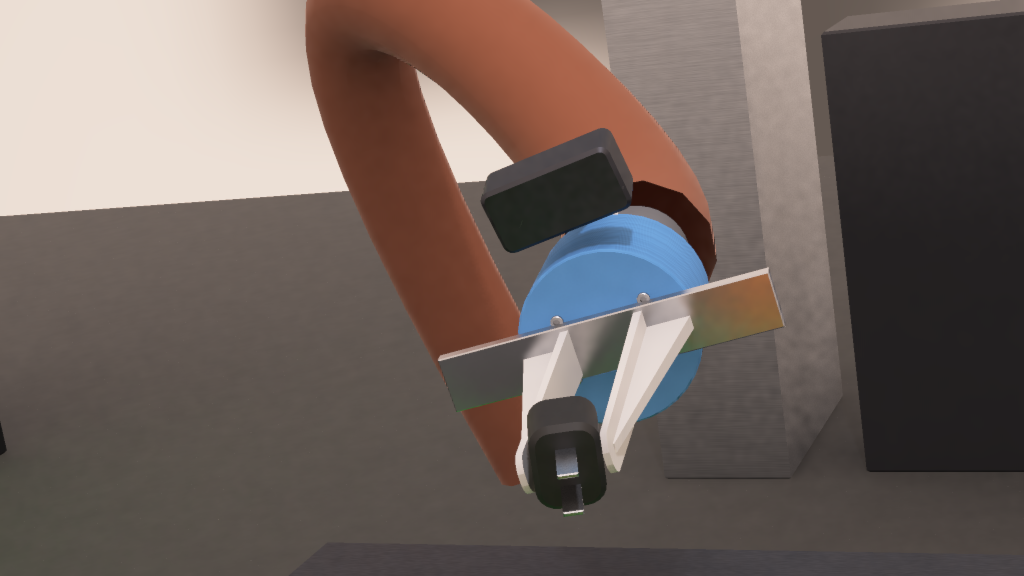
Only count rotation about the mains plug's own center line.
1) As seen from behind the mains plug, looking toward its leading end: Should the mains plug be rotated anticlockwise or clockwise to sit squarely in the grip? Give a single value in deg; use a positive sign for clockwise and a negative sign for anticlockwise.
11

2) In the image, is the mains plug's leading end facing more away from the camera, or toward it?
toward

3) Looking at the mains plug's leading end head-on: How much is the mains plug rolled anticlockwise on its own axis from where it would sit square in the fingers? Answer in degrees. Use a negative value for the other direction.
-11
